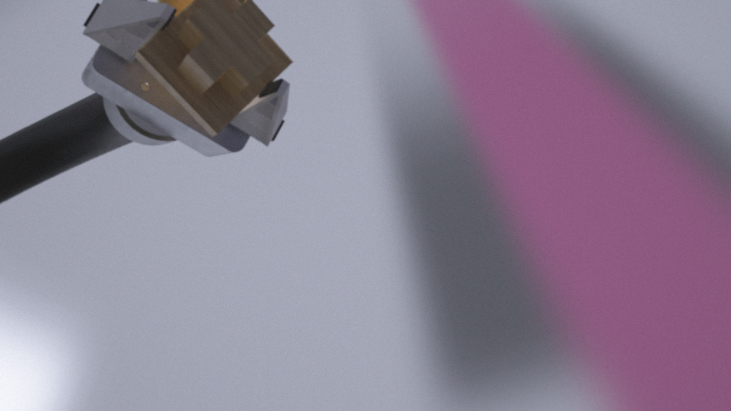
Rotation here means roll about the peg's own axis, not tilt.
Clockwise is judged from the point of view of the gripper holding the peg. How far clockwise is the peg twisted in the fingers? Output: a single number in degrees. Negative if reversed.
-16

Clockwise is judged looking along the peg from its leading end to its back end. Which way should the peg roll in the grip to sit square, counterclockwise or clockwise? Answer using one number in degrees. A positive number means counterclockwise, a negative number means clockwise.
16

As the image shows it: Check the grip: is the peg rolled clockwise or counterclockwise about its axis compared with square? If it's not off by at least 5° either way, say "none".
Clockwise
